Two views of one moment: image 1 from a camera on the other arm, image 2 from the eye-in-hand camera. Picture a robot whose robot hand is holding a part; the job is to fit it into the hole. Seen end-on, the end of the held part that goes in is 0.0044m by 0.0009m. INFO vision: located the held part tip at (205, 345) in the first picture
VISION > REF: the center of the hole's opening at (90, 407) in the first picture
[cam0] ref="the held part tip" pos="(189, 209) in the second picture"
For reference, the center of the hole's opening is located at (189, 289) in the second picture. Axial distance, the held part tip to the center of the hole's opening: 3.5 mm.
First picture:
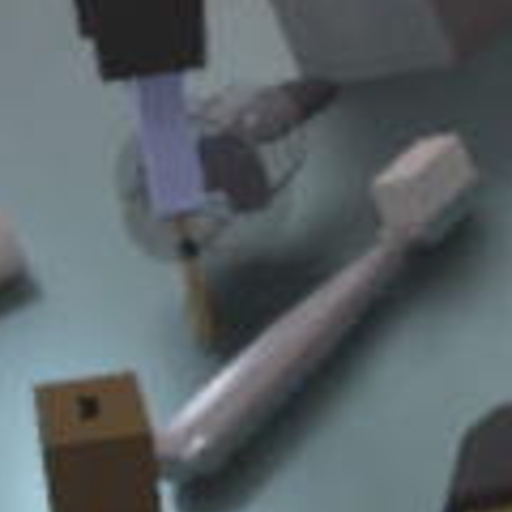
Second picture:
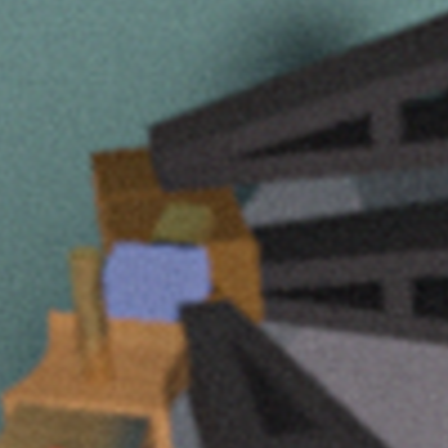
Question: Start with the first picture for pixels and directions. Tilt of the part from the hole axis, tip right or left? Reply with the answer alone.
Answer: right

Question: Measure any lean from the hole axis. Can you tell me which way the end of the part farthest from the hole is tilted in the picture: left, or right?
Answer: Left

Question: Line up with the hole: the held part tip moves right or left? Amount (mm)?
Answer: left, 8.9 mm

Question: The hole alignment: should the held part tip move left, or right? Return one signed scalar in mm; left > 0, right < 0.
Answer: 8.9

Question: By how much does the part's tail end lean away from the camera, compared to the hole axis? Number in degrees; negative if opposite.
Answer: 21
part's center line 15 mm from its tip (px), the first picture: (167, 144)
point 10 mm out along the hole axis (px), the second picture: (209, 347)
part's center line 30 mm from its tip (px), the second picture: (92, 415)
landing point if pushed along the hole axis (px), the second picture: (182, 192)
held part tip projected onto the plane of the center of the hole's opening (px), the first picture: (211, 391)
